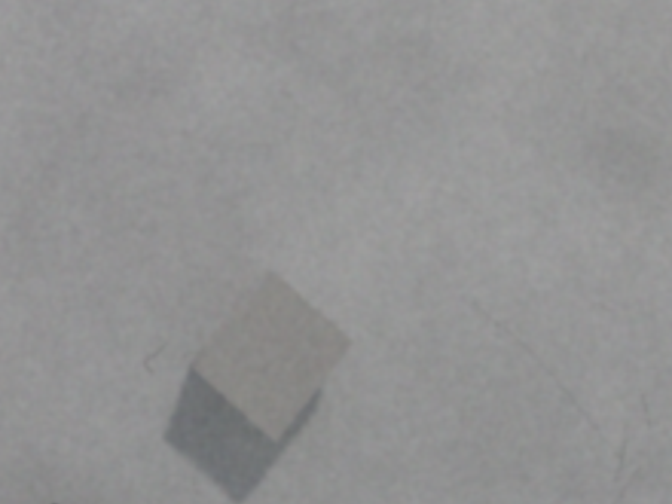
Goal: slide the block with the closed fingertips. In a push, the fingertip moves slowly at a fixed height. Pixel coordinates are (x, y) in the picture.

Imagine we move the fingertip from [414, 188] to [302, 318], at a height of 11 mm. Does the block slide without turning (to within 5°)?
Yes
